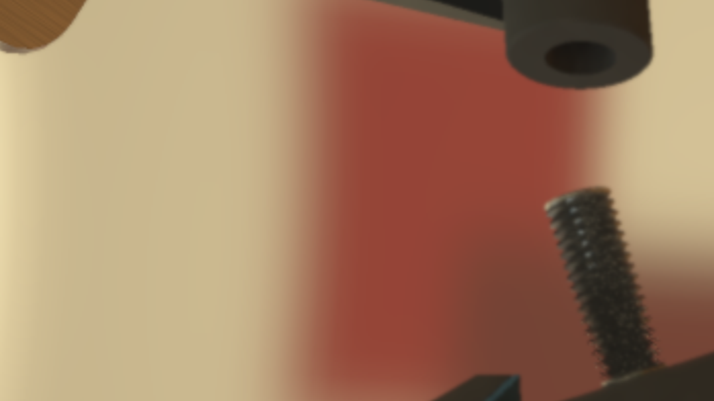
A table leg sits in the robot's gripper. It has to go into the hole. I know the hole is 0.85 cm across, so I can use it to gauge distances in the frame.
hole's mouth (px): (581, 58)
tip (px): (577, 197)
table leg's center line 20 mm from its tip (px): (630, 364)
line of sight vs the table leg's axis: 78°
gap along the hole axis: 17.9 mm
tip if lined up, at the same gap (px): (590, 200)
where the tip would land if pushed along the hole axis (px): (568, 54)
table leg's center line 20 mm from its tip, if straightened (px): (588, 371)

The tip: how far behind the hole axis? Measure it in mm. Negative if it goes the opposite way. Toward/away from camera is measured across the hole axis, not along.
-1.1

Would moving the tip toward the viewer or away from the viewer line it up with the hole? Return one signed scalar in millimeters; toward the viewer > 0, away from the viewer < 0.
-1.1

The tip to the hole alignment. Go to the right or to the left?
right

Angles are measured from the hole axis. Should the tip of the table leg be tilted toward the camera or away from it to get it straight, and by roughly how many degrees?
Away from the camera, 7°

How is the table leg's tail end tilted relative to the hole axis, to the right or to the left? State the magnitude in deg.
right, 13°
